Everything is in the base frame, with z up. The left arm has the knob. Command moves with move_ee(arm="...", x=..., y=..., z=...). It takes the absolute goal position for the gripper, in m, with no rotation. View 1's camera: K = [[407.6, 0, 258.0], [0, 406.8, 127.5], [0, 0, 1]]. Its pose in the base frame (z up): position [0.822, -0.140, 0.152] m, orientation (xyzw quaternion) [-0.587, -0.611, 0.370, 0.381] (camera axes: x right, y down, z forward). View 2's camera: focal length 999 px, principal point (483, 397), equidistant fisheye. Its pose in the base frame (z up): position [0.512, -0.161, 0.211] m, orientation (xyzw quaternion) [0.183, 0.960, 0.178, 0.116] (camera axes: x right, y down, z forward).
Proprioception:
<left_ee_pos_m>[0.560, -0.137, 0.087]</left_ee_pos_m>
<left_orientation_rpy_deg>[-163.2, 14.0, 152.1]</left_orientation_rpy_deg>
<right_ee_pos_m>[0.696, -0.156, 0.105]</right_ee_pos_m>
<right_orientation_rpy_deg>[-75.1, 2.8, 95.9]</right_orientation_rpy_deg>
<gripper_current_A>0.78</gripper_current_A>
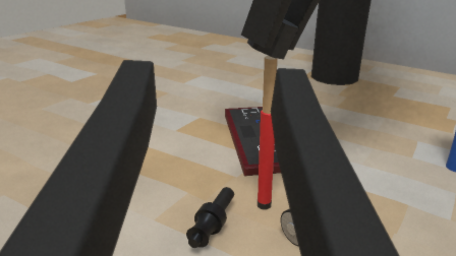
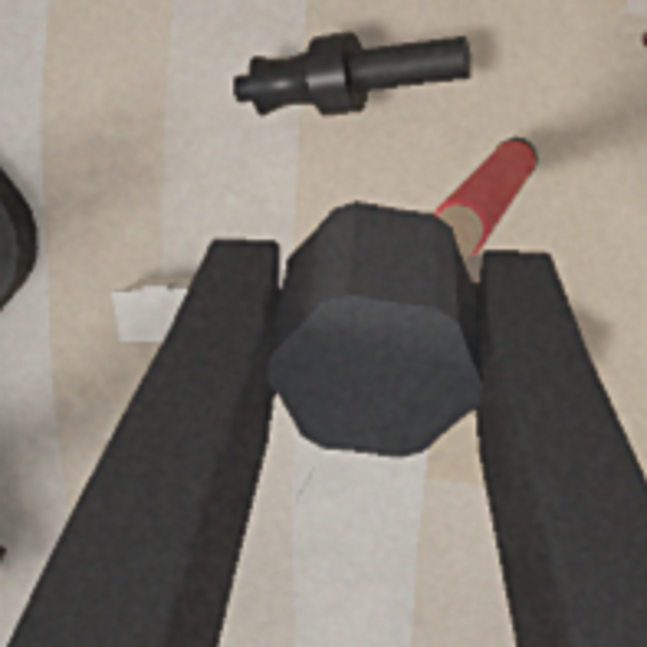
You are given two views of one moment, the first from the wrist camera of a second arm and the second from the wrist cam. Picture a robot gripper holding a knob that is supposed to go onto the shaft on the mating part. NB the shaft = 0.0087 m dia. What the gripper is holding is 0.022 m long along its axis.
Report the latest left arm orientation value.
[-163.2, 14.0, 152.1]
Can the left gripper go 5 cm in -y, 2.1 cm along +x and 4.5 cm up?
move_ee(arm="left", x=0.581, y=-0.187, z=0.132)
